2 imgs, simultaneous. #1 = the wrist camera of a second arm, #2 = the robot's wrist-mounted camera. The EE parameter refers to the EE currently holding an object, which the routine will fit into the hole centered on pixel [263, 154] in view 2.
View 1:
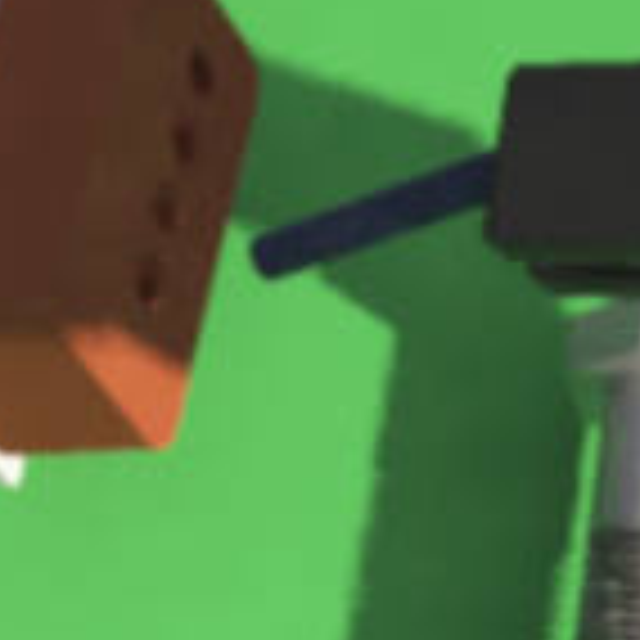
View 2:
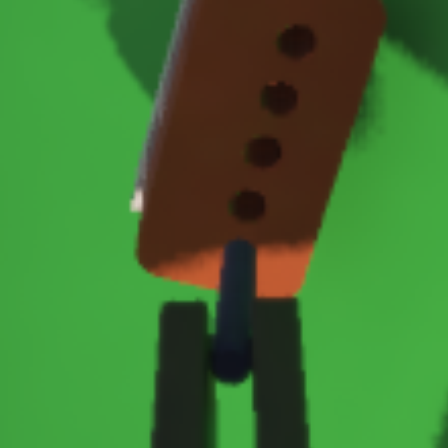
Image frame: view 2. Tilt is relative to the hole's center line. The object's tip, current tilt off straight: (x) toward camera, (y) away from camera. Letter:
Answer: y
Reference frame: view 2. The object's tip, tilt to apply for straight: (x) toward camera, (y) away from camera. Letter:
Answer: x
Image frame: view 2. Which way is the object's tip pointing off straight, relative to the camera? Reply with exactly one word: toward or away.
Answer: away
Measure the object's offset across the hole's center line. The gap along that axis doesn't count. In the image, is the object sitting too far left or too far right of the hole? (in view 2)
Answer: Left
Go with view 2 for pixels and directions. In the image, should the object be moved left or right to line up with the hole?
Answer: Right
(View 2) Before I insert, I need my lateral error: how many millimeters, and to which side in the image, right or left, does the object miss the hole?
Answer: 3.5 mm, left
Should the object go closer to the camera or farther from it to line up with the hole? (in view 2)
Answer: Closer
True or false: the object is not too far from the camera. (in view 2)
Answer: False
